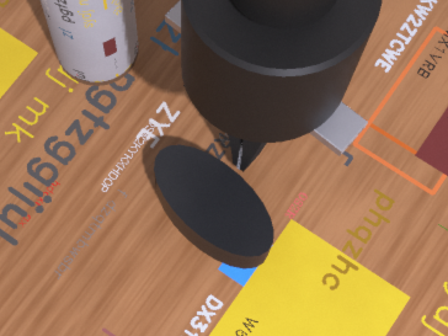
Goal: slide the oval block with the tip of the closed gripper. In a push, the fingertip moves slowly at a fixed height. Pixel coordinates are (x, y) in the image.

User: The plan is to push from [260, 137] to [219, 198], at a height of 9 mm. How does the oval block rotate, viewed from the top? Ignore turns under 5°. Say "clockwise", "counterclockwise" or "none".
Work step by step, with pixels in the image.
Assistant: In the image, it goes mostly down.
The center of mass is at [212, 207].
The push's line passes through the center of mass.
Pushing down, through the center of mass, slides it with almost no turn.
Answer: none
